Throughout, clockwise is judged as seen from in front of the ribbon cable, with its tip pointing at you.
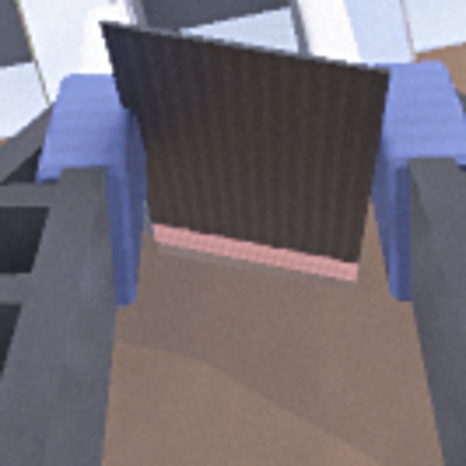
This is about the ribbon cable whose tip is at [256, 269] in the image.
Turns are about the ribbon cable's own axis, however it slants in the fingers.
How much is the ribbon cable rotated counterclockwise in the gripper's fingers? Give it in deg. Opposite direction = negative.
13
